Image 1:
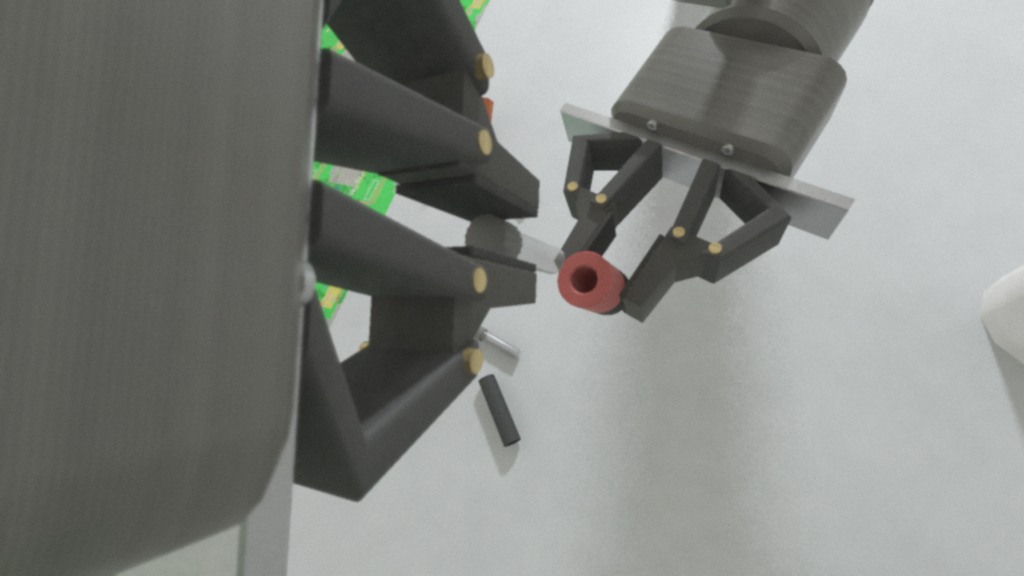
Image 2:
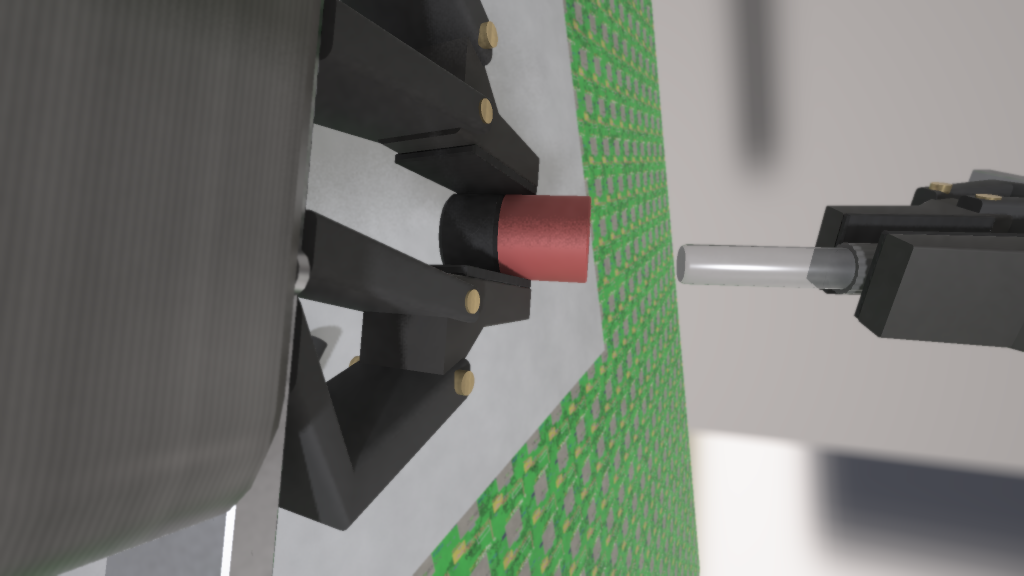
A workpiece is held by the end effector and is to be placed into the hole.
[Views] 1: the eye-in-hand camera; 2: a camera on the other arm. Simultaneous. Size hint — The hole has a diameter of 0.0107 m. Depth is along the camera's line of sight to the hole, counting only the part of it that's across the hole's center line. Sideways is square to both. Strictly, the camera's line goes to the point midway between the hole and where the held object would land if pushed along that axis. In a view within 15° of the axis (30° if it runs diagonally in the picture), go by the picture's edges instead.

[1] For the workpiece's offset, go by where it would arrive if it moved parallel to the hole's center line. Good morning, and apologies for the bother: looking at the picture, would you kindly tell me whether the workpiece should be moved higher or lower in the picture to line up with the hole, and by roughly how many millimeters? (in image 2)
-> Higher, by 5.1 mm
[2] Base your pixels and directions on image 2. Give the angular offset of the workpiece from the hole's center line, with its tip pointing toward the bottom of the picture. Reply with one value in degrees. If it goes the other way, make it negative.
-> +1
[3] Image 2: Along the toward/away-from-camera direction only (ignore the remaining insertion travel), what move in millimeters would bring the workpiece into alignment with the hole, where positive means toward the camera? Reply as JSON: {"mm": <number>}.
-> {"mm": -1.5}
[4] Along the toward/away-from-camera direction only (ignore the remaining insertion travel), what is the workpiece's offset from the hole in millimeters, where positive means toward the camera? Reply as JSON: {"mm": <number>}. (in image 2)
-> {"mm": 1.5}
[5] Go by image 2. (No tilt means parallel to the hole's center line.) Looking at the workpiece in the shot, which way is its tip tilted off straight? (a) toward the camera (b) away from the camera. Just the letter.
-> a
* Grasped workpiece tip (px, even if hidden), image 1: (552, 260)
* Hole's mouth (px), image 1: (583, 279)
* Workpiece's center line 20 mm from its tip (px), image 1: (528, 252)
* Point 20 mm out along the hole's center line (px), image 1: (566, 270)
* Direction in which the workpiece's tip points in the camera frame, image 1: [0.45, 0.07, 0.89]
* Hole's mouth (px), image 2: (589, 240)
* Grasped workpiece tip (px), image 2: (680, 264)
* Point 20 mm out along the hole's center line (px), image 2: (671, 242)
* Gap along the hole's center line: 22.4 mm
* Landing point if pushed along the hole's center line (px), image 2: (587, 260)
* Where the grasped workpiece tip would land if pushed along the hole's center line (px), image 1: (573, 271)
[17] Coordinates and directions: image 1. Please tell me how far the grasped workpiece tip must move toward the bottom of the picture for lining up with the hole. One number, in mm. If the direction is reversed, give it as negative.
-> +0.8
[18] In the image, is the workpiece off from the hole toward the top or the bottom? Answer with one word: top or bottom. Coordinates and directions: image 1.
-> top
